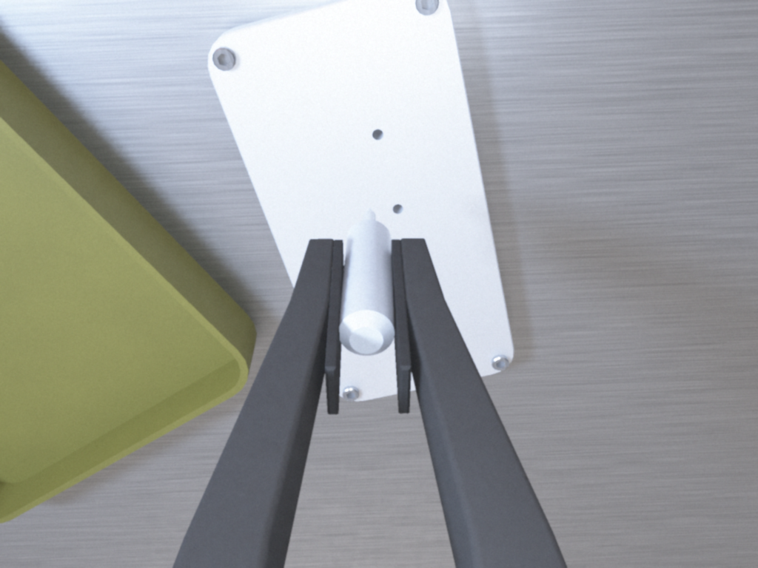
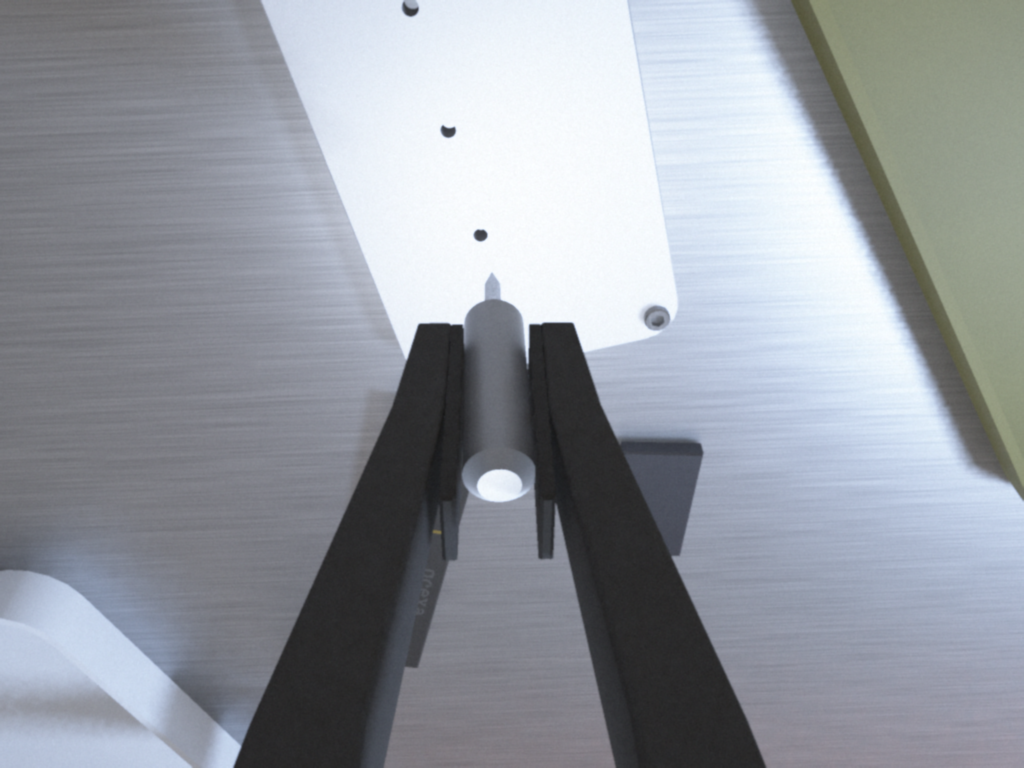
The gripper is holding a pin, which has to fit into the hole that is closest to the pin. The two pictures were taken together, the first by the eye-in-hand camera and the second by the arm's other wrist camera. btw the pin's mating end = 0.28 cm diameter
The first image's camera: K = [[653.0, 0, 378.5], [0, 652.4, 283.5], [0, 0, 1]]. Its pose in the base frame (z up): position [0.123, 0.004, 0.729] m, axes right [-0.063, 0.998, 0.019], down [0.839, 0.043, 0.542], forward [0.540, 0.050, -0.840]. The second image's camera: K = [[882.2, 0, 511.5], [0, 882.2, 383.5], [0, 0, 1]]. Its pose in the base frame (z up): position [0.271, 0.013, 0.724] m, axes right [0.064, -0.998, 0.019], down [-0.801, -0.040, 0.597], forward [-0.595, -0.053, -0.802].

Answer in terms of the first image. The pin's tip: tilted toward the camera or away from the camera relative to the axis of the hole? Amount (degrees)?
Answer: 1.3 degrees away

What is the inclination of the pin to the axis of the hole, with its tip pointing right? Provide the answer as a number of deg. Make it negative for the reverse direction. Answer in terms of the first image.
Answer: 1.0

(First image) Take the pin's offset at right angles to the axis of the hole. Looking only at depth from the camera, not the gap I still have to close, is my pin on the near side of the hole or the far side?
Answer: It's on the far side.
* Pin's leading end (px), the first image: (369, 208)
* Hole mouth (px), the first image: (377, 134)
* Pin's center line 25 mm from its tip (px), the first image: (368, 258)
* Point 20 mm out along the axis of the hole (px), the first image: (379, 162)
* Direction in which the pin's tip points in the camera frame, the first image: [0.00, -0.52, 0.85]
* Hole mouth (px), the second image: (480, 235)
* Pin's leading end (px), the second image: (491, 272)
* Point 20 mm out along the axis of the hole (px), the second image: (479, 283)
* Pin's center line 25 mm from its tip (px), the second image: (495, 356)
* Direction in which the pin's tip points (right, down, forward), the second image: [-0.04, -0.61, 0.79]
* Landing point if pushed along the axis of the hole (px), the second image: (491, 201)
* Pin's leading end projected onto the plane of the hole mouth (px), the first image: (369, 161)

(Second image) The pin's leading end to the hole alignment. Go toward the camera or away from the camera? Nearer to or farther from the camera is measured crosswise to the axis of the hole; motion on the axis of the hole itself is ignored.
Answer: Away

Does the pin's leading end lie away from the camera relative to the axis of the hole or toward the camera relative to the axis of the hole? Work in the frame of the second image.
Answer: Toward
